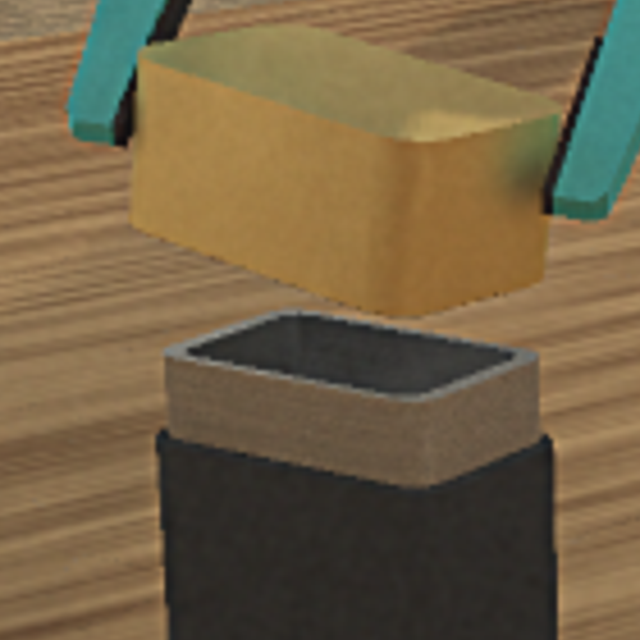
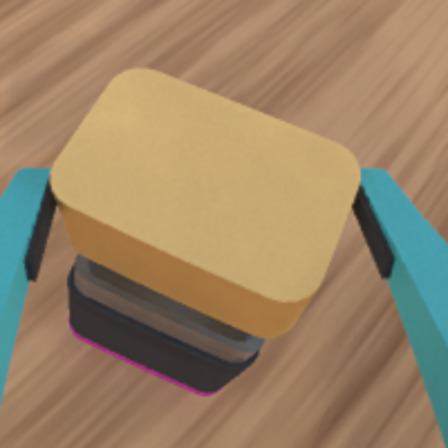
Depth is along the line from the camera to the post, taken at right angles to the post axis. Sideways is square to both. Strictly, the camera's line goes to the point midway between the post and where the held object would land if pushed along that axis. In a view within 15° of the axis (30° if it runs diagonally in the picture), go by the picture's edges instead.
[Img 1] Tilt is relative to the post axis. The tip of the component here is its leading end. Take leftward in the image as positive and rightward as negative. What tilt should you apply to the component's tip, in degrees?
-7°

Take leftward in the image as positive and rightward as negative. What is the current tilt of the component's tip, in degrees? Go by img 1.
7°

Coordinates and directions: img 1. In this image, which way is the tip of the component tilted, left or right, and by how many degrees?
Left, 7 degrees

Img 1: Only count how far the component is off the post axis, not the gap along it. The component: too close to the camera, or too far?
Too close

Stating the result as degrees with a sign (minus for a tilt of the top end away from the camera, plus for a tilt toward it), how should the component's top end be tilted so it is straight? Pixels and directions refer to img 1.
-3°

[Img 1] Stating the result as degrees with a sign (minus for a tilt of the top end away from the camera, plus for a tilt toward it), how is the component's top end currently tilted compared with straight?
+3°

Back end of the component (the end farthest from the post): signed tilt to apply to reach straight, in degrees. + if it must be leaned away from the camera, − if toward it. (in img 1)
3°

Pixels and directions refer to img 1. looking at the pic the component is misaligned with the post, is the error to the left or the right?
to the left

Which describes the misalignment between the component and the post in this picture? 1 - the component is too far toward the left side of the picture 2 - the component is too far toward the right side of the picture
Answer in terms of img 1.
1

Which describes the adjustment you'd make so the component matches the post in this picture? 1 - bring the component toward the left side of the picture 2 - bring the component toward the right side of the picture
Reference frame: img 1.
2
